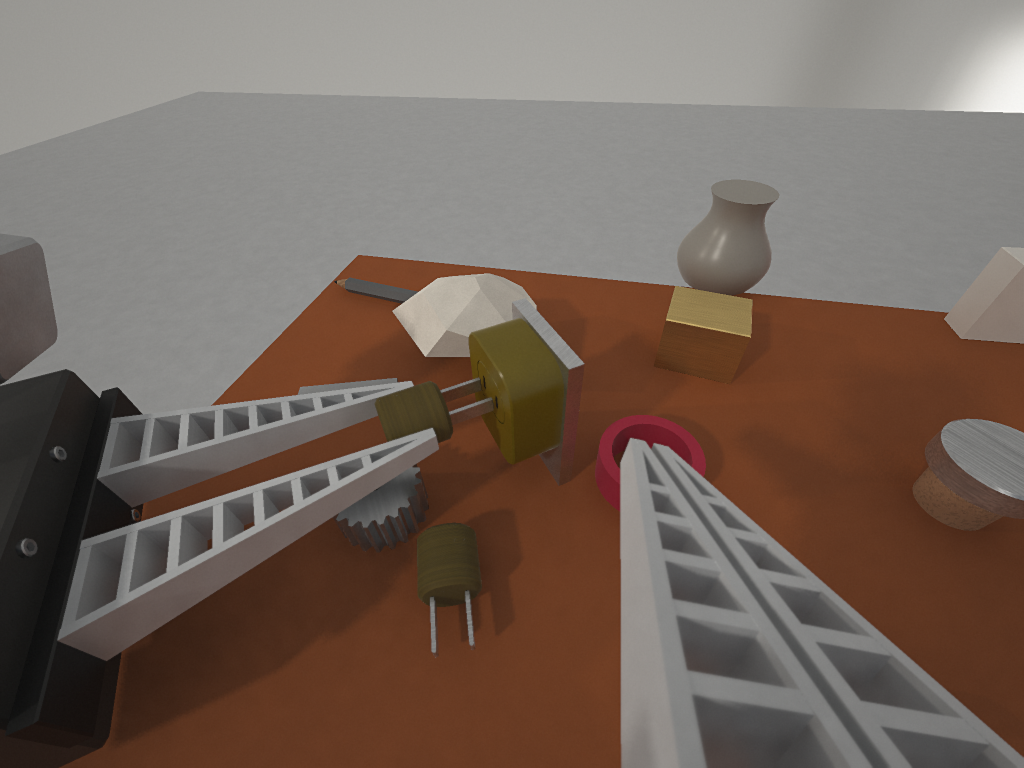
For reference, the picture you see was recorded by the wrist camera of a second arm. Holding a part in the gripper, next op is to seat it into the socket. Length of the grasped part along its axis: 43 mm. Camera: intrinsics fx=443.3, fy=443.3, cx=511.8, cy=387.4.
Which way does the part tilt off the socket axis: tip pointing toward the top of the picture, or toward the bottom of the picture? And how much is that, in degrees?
0°

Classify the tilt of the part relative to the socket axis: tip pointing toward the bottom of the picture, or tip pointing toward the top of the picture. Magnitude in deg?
0°

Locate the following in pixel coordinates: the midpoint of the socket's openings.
(490, 392)

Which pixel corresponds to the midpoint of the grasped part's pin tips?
(486, 393)

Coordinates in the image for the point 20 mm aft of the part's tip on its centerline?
(440, 409)

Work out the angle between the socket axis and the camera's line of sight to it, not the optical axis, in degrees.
76

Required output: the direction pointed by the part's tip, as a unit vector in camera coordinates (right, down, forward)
[0.90, -0.32, 0.28]

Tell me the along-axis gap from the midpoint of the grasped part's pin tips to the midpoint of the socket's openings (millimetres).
1.6

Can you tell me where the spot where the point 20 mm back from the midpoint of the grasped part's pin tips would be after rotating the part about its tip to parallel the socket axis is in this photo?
(440, 409)

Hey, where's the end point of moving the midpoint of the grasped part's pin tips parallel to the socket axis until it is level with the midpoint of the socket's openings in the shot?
(490, 392)

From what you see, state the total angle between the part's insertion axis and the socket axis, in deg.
0
